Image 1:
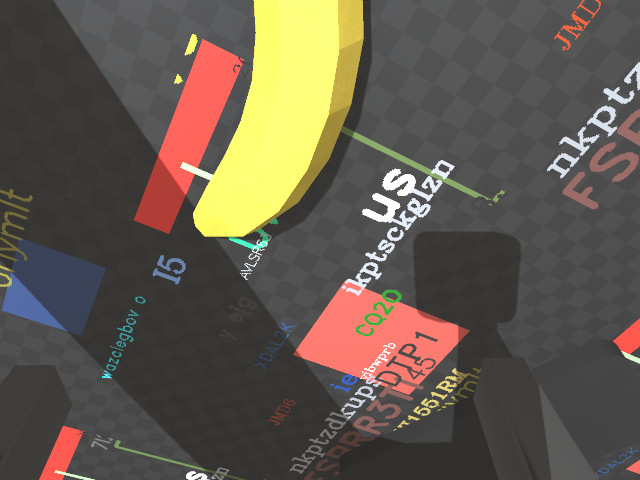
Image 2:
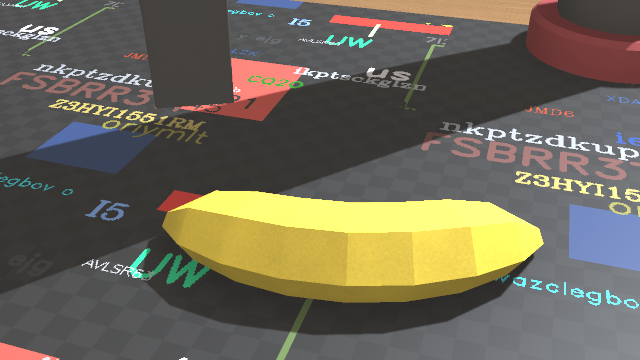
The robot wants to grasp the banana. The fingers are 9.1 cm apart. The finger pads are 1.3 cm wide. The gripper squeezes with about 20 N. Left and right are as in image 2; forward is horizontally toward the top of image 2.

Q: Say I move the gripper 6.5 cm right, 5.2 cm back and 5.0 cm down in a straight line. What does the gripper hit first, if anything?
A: Nothing
